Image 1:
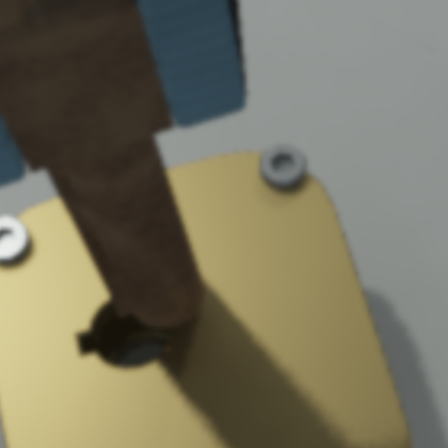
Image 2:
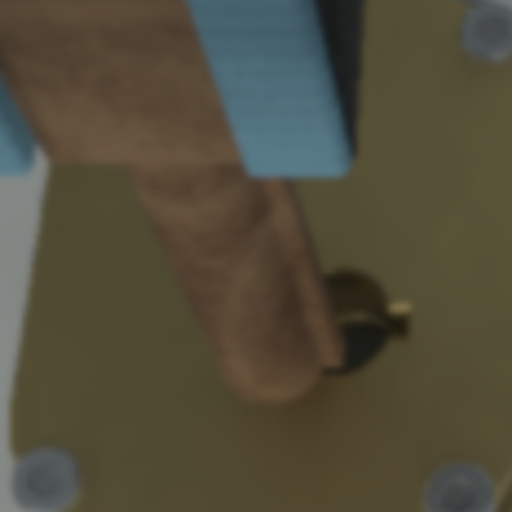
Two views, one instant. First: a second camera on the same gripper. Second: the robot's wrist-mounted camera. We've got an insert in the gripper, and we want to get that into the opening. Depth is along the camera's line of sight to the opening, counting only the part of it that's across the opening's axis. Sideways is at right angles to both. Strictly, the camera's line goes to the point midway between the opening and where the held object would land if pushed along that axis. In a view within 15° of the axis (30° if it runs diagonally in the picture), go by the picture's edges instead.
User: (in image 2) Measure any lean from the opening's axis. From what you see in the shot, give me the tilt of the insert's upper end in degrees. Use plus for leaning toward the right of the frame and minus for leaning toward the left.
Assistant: 3°
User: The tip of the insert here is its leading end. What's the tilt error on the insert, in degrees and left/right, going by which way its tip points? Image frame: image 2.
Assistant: 3° left
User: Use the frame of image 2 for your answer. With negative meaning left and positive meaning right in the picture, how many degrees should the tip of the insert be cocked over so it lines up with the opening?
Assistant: 3°
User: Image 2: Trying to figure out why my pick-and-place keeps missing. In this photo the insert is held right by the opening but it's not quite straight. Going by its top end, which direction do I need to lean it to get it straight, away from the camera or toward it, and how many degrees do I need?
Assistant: Toward the camera, 2°
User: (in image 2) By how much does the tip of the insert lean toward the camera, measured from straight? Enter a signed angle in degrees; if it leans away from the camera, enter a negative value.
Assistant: 2°
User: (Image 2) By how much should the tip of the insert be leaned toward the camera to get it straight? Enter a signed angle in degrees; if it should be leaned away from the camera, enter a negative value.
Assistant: -2°
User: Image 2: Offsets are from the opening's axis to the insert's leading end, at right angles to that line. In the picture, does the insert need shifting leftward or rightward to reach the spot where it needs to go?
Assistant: It needs shifting rightward.
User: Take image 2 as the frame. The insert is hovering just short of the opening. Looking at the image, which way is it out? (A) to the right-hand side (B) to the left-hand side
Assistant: B
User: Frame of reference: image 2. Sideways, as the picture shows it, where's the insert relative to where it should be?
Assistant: Too far left
